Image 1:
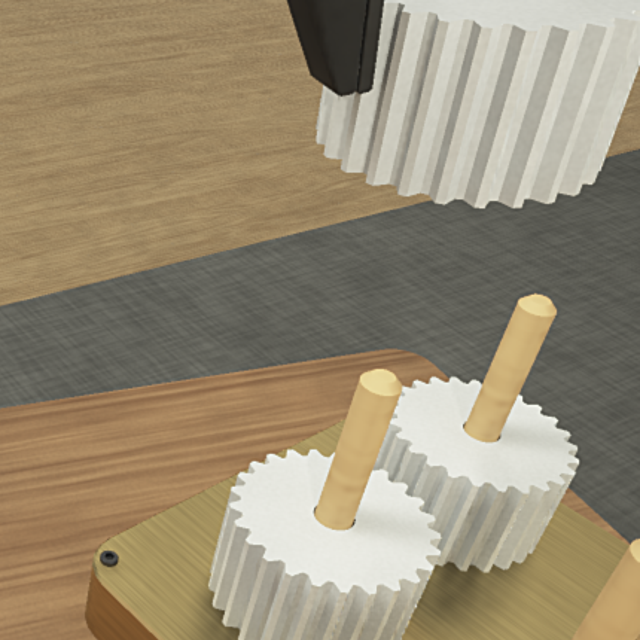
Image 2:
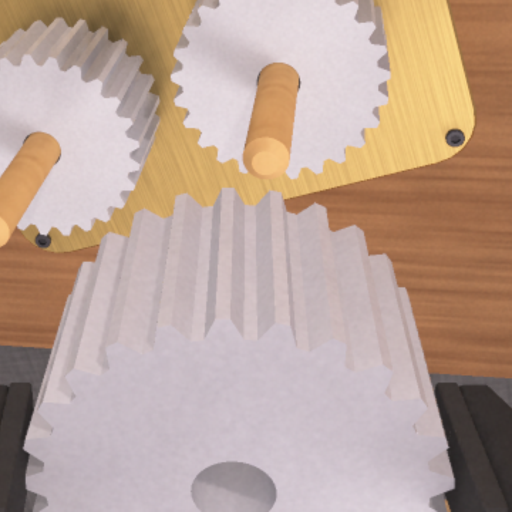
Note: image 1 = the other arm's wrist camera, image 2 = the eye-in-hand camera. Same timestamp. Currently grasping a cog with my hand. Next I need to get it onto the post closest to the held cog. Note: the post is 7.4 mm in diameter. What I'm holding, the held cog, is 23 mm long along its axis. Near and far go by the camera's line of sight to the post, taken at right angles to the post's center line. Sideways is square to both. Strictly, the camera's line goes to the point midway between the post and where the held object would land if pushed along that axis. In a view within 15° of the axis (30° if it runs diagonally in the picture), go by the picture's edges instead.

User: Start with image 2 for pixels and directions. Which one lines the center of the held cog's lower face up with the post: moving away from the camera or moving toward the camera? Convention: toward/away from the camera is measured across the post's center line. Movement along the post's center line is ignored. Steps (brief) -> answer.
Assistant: Image 2: leading end at (236, 339), post at (265, 163)
Image 1: leading end at (453, 144), post at (383, 375)
Let g be the gap along the axis, d the offset away from image 2's camera, and s the offset to the right in image 2
s ≈ 0.1 mm
In image 2 it looks 21.1 mm out along the axis: 0.45 g + 0.89 d = 21.1
In image 1 it looks 36.0 mm out along the axis: 0.85 g + 0.42 d - 0.31 s = 36.0
Solving: g = 40.9 mm, d = 3.0 mm
Final answer: toward

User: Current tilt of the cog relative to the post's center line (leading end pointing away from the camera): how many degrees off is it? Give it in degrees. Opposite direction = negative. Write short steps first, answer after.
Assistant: Leading end at (236, 339)
20 mm back along its center line: (234, 466)
If it were straight, that would be at (215, 464)
The difference has a component of 1.3 px toward the camera
At about 7.4 px/mm, that's 1.3 / 7.4 = 0.2 mm
Its rear end leans asin(0.2 / 20) = 1° that way, so its leading end points away from the camera
Final answer: 1

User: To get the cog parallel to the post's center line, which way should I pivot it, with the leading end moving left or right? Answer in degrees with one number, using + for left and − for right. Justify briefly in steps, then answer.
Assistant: Leading end at (236, 339)
20 mm back along its center line: (234, 466)
If it were straight, that would be at (215, 464)
The difference has a component of 18.3 px right
At about 10.2 px/mm, that's 18.3 / 10.2 = 1.8 mm
Its rear end leans asin(1.8 / 20) = 5° that way, so its leading end points left
Final answer: -5

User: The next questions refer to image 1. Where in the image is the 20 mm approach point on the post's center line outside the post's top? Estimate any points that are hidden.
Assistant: (419, 275)

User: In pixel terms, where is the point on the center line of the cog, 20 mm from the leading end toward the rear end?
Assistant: (490, 6)

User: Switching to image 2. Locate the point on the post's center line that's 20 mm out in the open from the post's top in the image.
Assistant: (254, 229)

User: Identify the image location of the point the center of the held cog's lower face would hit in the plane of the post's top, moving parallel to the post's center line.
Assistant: (263, 178)

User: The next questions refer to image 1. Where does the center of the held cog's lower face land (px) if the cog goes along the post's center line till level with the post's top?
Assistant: (376, 366)
